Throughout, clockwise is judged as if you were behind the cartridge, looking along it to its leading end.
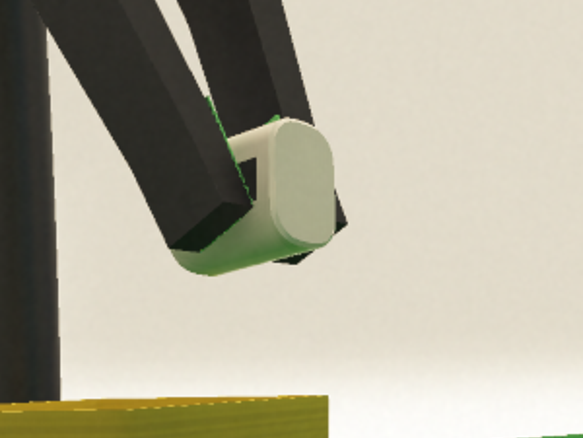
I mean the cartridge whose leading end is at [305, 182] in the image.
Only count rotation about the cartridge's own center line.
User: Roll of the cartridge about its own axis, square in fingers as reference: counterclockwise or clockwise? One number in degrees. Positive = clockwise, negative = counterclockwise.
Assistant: -5
